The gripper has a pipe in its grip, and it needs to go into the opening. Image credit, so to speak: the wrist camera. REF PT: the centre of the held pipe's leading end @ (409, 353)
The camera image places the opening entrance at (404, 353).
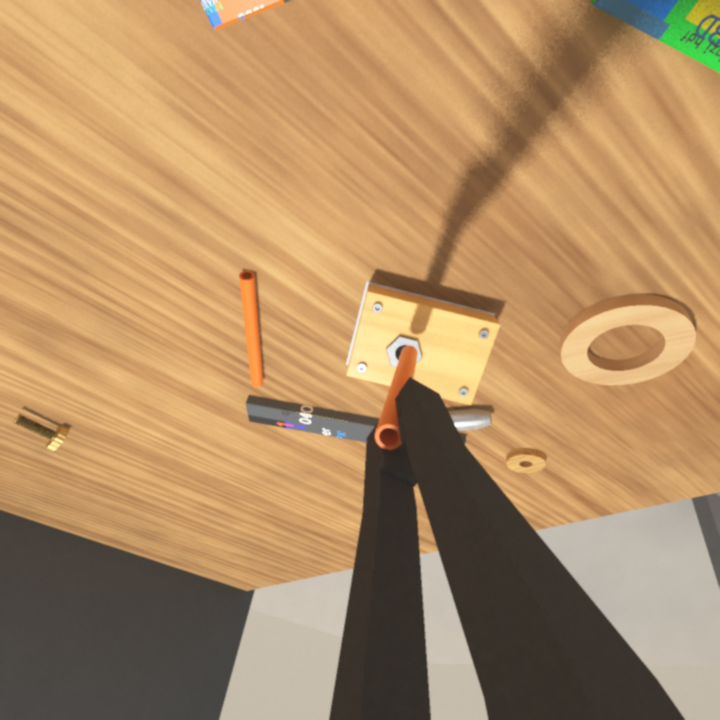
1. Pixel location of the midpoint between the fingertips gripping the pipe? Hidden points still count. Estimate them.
(402, 416)
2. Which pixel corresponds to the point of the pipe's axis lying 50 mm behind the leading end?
(399, 394)
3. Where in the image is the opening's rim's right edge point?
(413, 352)
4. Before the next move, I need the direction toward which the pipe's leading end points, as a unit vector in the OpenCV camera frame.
[0.15, -0.25, 0.96]
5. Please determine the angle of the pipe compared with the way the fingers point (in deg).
11 degrees
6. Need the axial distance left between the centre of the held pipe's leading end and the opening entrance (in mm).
9 mm
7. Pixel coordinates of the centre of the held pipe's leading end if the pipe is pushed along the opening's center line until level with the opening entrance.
(408, 345)
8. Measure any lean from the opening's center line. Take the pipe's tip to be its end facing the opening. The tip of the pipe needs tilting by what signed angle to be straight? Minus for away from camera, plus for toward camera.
+7°
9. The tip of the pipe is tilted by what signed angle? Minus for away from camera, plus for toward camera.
-7°
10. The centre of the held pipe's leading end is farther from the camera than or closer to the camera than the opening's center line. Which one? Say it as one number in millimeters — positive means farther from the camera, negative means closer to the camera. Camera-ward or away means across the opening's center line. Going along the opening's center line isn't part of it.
-3
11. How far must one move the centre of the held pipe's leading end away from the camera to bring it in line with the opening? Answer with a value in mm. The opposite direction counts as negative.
3
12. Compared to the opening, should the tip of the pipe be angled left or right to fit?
Left.
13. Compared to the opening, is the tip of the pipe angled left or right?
Right.
